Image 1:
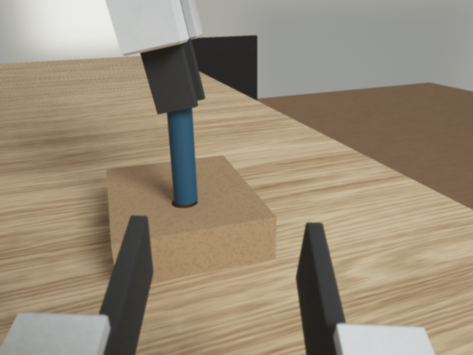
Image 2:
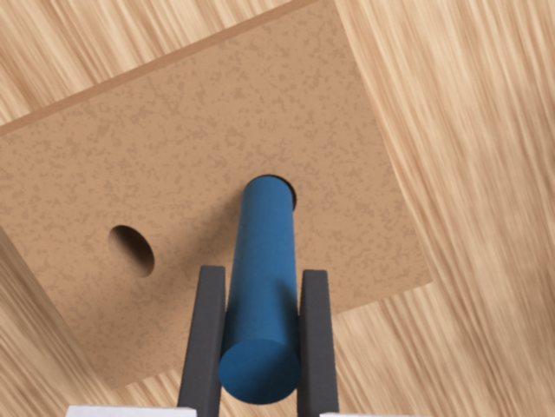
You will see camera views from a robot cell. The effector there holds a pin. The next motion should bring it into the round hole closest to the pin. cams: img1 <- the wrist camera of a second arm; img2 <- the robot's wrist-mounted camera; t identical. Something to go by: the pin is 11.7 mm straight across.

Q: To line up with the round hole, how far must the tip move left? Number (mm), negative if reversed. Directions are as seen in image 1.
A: 1
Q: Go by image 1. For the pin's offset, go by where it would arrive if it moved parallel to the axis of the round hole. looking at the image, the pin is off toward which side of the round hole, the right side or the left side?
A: the right side
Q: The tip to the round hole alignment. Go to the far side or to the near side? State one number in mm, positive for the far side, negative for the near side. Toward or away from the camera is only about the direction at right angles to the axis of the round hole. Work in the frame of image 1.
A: 0
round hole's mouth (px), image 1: (184, 202)
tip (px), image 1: (185, 199)
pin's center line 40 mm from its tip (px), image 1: (180, 120)
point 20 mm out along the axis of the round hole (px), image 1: (181, 164)
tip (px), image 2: (266, 199)
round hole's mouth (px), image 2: (269, 200)
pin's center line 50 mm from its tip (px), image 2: (261, 329)
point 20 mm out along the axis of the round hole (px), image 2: (267, 239)
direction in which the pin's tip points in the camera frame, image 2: [0.00, -0.42, 0.91]
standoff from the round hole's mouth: 1 mm
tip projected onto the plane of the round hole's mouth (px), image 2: (267, 197)
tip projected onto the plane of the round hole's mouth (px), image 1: (186, 202)
